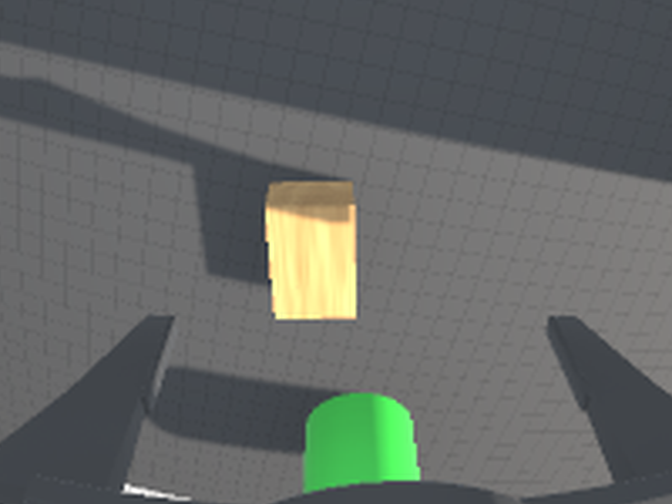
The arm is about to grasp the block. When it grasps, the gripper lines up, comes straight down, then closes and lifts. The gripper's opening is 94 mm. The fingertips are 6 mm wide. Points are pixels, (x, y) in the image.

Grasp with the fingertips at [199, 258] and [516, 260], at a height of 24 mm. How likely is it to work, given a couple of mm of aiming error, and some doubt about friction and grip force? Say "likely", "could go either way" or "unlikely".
unlikely
